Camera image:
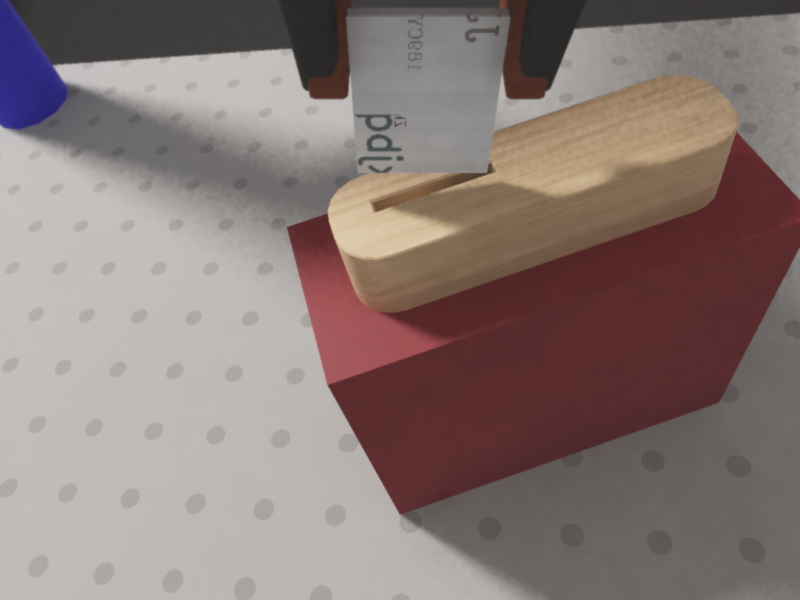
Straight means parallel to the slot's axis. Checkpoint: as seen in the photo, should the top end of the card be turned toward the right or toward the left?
left
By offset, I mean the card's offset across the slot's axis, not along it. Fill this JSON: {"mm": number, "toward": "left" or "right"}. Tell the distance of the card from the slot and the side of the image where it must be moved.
{"mm": 1.6, "toward": "right"}
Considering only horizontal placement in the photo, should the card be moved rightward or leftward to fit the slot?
It should be moved rightward.
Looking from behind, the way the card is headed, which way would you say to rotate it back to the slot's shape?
Counterclockwise.
